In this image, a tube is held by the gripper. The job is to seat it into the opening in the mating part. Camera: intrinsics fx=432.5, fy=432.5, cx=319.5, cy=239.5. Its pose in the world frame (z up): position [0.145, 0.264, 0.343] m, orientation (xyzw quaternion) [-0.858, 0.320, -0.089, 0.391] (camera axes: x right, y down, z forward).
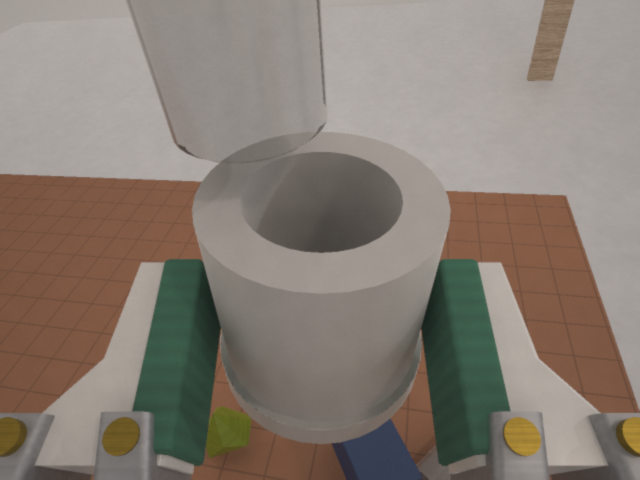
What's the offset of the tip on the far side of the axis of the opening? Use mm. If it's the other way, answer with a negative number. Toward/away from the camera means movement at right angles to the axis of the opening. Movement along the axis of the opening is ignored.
9
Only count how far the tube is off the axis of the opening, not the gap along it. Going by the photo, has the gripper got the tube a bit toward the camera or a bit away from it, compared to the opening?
A bit away from the camera, 9 mm.
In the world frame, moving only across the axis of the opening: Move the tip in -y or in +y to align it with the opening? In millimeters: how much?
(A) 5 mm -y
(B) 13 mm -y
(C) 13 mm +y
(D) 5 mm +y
B
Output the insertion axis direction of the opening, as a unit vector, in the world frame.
[-0.07, 0.07, -1.00]
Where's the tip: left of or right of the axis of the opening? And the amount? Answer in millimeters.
10 mm left
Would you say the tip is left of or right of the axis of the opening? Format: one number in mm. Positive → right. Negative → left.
-10
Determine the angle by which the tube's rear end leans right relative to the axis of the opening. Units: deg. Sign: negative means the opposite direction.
-4
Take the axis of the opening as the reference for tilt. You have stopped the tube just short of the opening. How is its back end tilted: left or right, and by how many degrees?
Left, 4°
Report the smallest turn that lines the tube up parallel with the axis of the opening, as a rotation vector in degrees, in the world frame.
[3, 3, 0]
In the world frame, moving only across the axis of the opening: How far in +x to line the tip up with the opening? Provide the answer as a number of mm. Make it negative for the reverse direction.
3
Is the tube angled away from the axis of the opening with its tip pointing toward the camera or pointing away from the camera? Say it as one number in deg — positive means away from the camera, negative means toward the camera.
-1
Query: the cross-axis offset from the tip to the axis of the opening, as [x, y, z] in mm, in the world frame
[3.3, -13.2, -1.1]
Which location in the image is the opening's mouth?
(321, 195)
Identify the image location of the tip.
(251, 125)
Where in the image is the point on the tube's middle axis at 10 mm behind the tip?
(238, 59)
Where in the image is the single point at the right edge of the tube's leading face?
(320, 117)
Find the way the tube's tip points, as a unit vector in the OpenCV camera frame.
[0.07, 0.73, 0.68]
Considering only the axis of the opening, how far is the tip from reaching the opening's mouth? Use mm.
7 mm
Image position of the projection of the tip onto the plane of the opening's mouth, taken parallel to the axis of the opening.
(256, 165)
